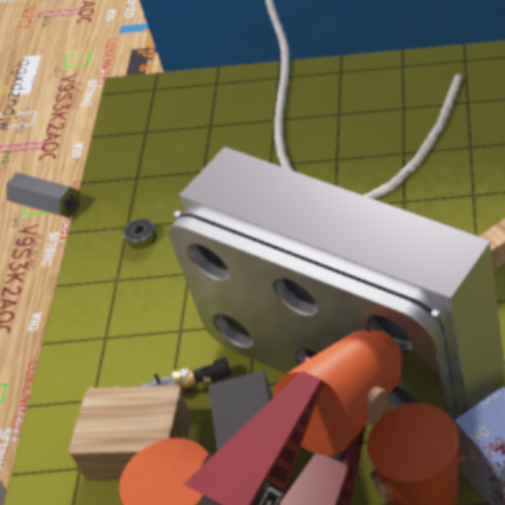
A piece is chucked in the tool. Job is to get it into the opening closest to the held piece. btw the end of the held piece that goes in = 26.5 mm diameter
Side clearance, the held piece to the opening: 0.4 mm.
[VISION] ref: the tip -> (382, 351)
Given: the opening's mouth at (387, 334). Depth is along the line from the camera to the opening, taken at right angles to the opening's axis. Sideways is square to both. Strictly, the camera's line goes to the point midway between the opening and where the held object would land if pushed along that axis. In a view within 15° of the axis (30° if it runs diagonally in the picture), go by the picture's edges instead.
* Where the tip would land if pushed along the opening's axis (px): (386, 345)
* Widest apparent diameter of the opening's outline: 51 px
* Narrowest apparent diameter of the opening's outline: 24 px
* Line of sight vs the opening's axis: 62 degrees
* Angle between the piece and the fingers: 40 degrees
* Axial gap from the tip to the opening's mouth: 5 mm
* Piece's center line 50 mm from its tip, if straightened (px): (330, 423)
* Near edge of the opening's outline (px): (395, 324)
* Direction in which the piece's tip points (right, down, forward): [0.46, -0.38, 0.80]
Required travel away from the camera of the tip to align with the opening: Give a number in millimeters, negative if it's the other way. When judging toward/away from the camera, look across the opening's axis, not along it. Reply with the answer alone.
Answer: -11
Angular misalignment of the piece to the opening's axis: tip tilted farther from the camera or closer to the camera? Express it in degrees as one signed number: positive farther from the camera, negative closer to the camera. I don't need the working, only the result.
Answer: +18
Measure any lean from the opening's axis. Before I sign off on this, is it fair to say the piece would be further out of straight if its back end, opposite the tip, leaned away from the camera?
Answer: No
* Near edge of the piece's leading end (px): (393, 338)
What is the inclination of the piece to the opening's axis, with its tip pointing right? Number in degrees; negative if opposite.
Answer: +9
